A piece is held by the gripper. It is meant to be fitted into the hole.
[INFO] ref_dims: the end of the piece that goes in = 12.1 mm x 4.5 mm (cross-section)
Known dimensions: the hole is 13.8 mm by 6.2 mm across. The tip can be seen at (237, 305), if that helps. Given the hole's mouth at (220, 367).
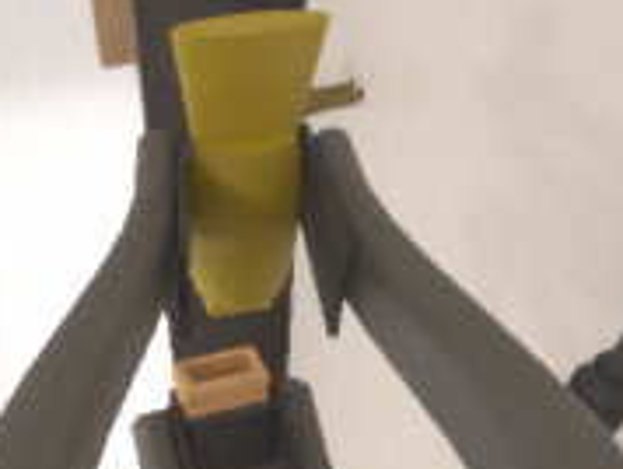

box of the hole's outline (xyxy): [183, 351, 257, 384]
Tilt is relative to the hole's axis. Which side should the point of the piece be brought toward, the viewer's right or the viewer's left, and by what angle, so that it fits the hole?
The viewer's right, 2°
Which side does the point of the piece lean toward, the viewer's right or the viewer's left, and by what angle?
The viewer's left, 2°
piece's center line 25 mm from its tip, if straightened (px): (236, 191)
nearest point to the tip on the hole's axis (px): (219, 305)
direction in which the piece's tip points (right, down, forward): [0.02, 0.82, 0.57]
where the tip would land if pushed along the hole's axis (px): (237, 367)
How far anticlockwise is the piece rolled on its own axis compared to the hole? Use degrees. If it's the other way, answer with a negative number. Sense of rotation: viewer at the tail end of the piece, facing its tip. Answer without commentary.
-2
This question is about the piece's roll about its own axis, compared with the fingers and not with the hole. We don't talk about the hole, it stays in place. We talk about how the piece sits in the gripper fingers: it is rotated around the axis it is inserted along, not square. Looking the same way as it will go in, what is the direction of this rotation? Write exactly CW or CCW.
CCW
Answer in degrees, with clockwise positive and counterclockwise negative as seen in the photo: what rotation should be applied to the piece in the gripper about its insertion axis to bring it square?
+14°
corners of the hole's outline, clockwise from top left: (183, 365), (246, 351), (257, 369), (192, 384)
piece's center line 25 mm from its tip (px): (242, 199)
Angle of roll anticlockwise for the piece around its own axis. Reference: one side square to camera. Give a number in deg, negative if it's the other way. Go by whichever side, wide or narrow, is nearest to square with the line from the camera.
+21
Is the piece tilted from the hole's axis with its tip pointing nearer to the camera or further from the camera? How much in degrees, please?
7 degrees further
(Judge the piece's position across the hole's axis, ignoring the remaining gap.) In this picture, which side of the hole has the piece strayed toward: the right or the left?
It has strayed toward the right.
